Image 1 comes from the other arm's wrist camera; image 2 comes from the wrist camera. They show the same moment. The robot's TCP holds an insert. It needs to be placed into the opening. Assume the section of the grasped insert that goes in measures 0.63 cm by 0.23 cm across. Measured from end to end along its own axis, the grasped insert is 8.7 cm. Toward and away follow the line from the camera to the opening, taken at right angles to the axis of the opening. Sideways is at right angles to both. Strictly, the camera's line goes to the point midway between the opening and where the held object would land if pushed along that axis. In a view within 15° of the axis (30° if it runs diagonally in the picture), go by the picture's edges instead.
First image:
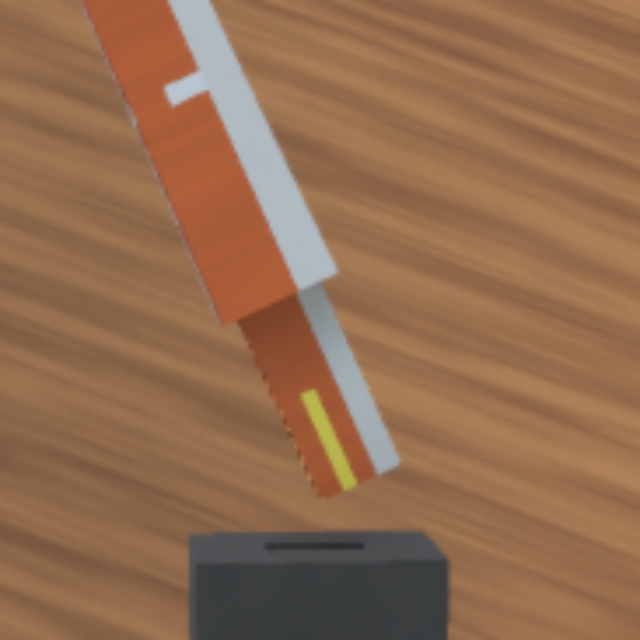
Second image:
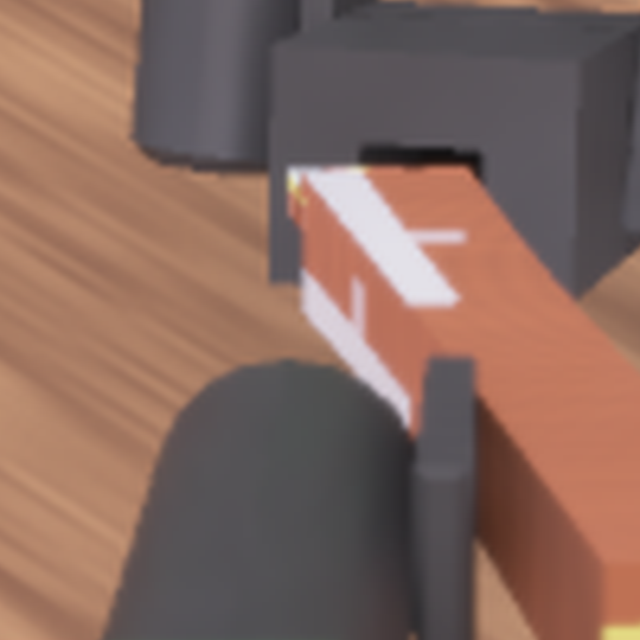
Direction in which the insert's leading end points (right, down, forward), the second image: [-0.21, -0.26, 0.94]
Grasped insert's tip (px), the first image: (359, 481)
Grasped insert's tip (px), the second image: (342, 186)
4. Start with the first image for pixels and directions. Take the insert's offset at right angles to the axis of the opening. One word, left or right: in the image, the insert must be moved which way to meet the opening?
left
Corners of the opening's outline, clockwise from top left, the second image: (359, 143), (484, 150), (483, 206), (359, 199)
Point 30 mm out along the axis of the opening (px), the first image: (314, 114)
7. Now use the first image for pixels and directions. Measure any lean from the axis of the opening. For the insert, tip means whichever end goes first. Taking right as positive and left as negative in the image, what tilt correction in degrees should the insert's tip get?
-24°
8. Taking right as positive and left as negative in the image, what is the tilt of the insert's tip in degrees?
24°
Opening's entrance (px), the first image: (314, 546)
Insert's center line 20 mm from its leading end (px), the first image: (242, 221)
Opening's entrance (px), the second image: (421, 174)
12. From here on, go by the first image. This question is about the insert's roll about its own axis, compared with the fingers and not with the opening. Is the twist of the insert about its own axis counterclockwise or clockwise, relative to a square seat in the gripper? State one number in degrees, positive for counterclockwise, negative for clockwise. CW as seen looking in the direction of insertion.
0
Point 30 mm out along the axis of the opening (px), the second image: (269, 267)
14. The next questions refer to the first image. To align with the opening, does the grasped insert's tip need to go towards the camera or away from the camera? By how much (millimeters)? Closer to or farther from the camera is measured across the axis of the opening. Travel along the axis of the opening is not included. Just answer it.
0.5 mm towards
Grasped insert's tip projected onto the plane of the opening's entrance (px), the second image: (364, 174)
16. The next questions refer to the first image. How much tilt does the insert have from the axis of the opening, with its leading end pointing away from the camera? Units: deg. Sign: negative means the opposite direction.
1
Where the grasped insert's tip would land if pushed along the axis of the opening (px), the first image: (359, 545)
